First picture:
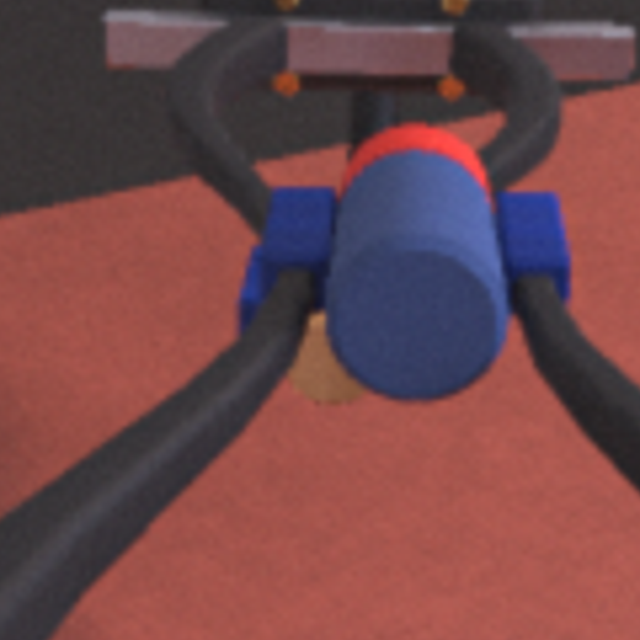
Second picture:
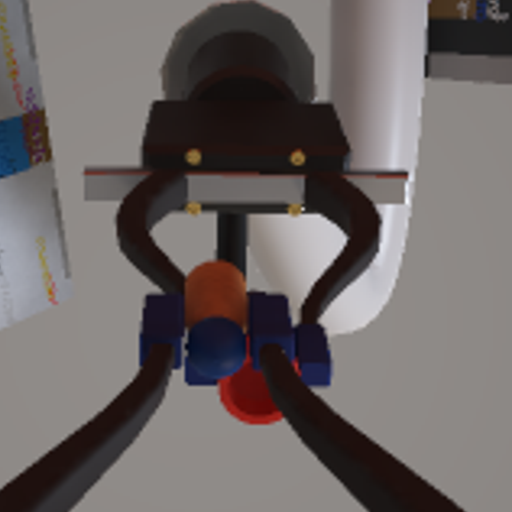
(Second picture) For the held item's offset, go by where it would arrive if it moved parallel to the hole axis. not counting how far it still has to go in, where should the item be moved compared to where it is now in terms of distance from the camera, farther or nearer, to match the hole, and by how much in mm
farther, 23.9 mm

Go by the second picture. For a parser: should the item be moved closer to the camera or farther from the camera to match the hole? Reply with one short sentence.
It should be moved farther from the camera.

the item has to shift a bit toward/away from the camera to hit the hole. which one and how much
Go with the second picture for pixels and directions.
away, 23.9 mm

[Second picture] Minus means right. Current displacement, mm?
7.9 mm

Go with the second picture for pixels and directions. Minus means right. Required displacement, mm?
-7.9 mm

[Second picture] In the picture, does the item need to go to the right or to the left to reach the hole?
It needs to go to the right.

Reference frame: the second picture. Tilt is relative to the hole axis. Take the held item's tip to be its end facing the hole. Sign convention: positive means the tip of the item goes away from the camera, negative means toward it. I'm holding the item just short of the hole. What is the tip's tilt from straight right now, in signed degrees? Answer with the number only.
-6

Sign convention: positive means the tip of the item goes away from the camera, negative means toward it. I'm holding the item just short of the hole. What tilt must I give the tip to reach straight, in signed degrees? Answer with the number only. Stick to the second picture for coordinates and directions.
6

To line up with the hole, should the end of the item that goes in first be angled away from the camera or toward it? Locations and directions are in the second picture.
away
